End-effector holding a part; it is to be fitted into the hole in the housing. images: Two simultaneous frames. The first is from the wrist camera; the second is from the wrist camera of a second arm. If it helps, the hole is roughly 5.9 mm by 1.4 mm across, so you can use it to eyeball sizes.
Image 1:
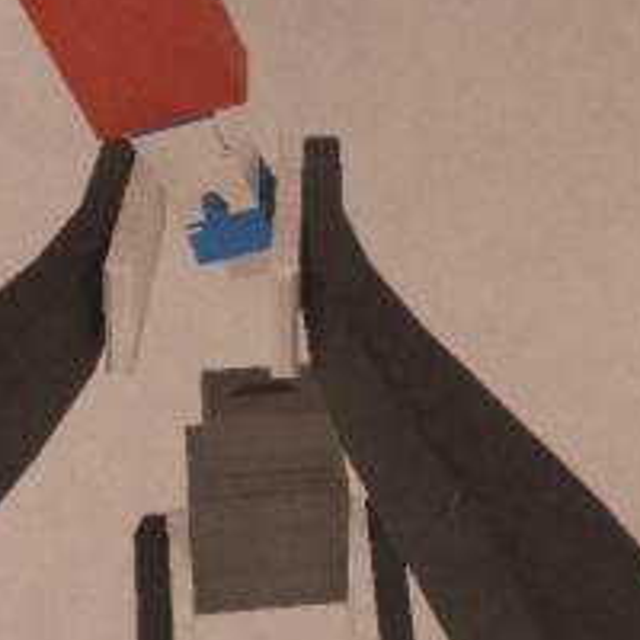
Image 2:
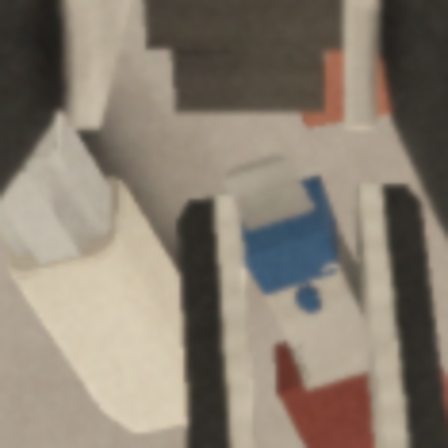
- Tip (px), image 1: [263, 269]
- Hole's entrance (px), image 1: [264, 388]
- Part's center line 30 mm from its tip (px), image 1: [128, 10]
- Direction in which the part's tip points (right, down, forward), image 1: [0.30, 0.72, 0.62]
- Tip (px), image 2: [255, 164]
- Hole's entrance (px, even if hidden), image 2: [252, 85]
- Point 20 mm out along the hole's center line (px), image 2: [258, 264]
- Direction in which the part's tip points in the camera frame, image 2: [-0.33, -0.81, -0.49]
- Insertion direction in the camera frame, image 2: [0.00, -0.79, -0.61]
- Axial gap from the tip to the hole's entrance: 11.2 mm
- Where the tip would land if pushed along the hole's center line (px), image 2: [251, 61]
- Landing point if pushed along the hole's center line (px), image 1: [264, 368]
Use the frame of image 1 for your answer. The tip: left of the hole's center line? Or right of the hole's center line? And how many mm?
0.0 mm
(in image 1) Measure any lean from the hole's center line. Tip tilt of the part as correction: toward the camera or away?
As correction, the tip should be tilted 8° toward the camera.
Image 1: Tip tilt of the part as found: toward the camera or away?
As found, the tip is tilted 8° away from the camera.
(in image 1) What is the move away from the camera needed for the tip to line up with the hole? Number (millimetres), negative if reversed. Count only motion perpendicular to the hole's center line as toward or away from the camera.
-2.4
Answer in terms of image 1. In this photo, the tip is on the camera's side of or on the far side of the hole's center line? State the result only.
Far side
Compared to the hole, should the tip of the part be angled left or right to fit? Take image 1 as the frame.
Left.
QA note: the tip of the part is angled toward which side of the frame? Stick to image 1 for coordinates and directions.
Right
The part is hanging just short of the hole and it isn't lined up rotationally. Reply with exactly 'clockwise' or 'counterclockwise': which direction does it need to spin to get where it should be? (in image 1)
counterclockwise
